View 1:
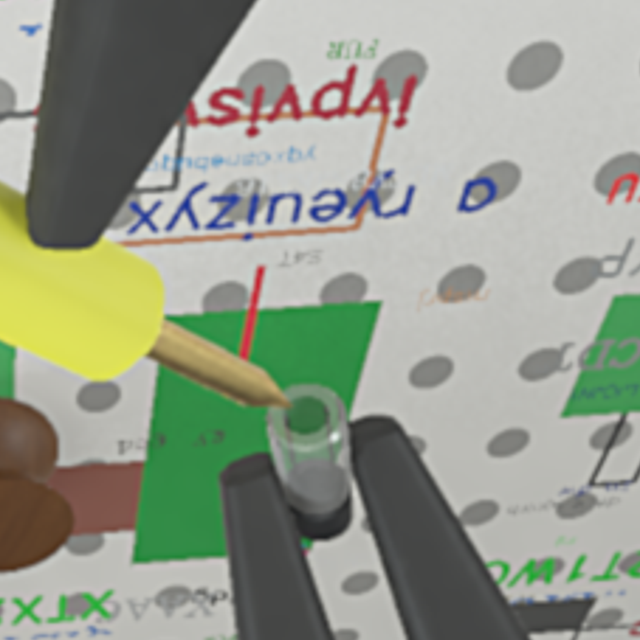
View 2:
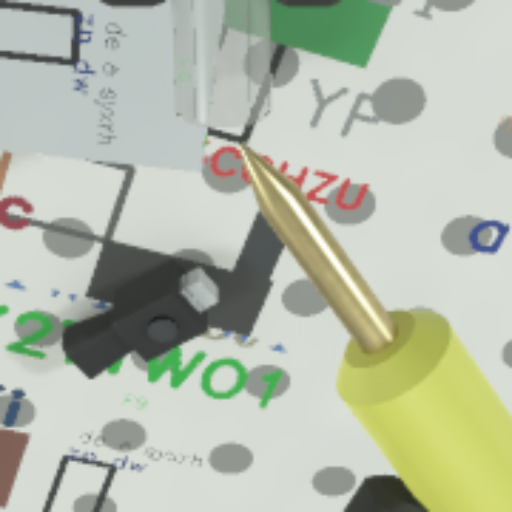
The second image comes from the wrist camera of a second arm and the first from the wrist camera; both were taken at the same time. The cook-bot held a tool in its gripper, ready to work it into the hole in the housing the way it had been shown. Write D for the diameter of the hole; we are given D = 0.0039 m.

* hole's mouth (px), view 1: (305,415)
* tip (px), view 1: (289,405)
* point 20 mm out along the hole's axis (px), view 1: (288,296)
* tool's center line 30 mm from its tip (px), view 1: (35,279)
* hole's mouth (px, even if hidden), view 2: (223,116)
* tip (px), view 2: (241,145)
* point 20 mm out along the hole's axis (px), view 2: (227,371)
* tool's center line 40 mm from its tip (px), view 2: (501,509)
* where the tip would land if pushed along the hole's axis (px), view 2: (240,115)
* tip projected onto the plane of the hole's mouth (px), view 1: (291,417)
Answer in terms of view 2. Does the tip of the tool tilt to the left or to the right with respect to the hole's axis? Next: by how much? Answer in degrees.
left, 32.2°
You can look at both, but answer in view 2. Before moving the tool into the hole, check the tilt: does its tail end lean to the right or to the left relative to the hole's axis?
right
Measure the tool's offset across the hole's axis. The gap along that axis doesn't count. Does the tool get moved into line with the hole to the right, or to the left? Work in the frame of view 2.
left
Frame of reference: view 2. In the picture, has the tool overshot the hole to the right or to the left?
It has overshot to the right.
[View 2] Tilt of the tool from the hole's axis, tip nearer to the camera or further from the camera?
nearer
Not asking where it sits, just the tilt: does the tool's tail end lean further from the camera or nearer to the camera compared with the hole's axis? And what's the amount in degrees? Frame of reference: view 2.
further, 7.4°
